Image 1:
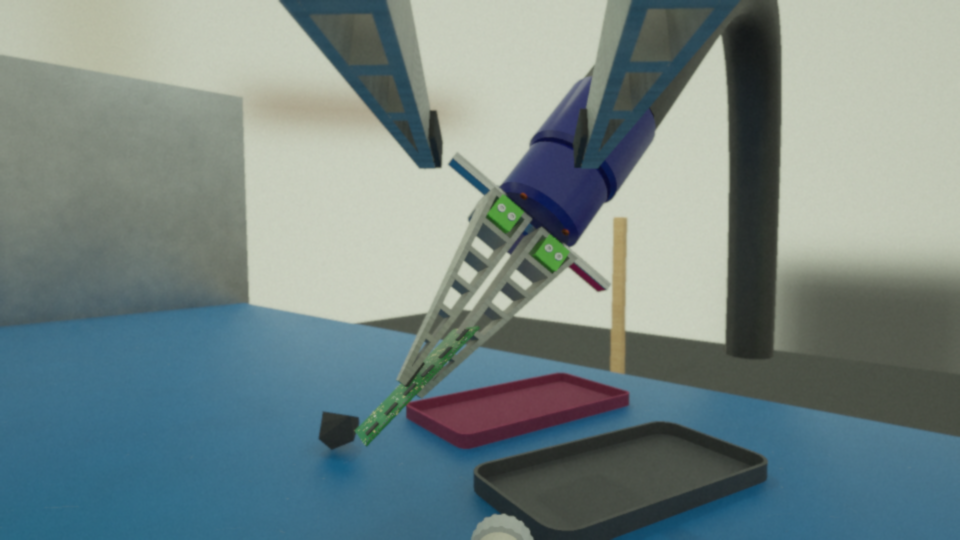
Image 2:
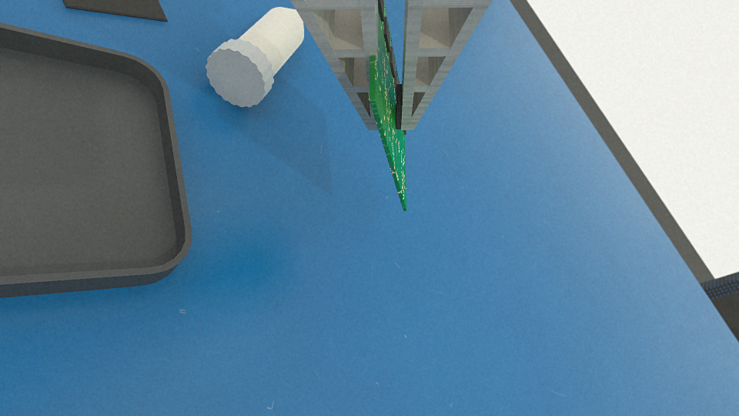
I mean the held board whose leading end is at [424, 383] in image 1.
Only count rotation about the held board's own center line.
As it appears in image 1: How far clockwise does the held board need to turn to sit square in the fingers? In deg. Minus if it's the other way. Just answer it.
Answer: -8

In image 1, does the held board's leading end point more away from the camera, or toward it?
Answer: toward

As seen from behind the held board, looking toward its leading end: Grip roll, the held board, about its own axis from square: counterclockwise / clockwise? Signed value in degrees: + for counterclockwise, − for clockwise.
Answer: 8

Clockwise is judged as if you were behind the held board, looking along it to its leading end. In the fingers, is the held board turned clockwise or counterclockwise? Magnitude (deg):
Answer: counterclockwise, 8°

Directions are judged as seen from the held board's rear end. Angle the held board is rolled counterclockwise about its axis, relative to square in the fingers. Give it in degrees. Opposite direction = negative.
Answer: 8

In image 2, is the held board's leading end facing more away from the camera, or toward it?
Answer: away
